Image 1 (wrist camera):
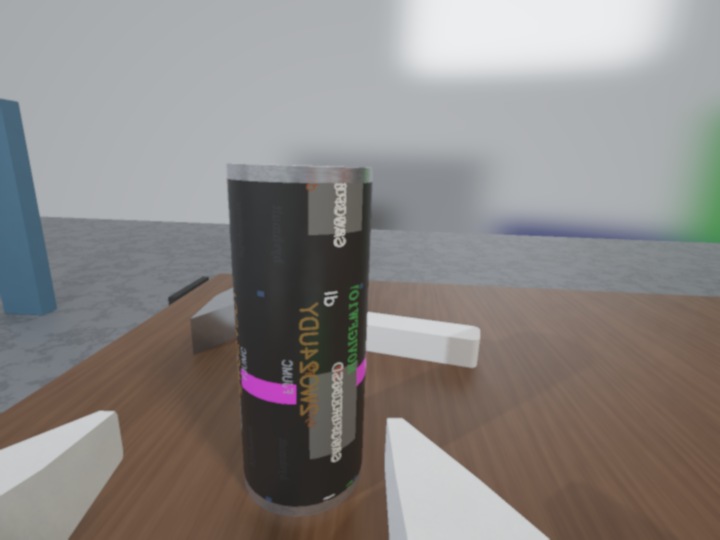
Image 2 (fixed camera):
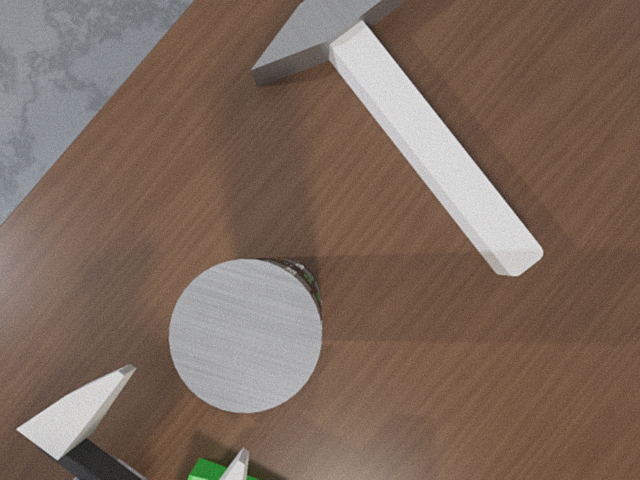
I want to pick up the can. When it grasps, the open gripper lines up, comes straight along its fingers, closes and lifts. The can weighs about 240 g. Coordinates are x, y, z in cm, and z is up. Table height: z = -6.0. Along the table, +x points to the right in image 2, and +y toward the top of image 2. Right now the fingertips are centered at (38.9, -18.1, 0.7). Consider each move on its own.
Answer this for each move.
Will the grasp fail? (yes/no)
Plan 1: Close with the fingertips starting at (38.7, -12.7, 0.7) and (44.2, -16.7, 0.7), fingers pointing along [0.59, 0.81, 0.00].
yes
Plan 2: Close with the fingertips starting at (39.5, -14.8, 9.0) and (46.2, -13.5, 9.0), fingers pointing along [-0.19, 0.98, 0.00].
yes
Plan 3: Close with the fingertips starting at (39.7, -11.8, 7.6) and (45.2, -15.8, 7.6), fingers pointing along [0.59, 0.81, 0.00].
no
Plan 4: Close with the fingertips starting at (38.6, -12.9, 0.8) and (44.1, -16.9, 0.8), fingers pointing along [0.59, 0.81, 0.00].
yes
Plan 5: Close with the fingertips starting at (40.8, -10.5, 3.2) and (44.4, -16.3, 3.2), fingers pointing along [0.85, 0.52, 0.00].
no
